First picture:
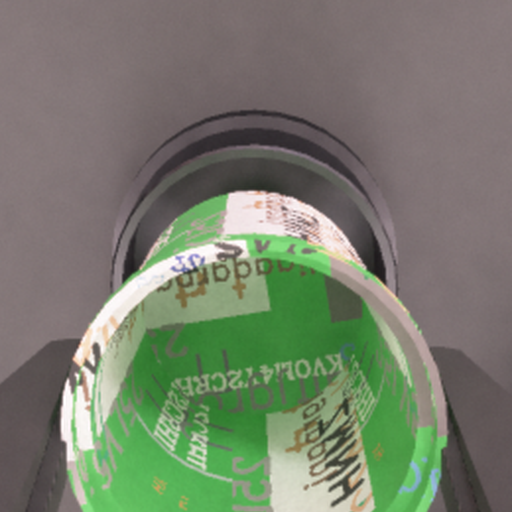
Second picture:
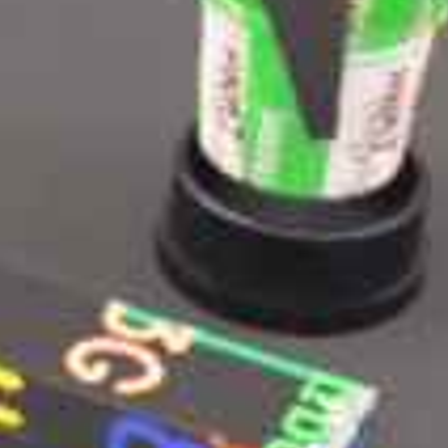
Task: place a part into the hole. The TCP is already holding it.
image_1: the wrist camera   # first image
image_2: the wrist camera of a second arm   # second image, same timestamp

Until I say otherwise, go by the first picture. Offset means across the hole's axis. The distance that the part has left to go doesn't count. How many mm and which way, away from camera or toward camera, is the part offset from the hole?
0.8 mm away from the camera.
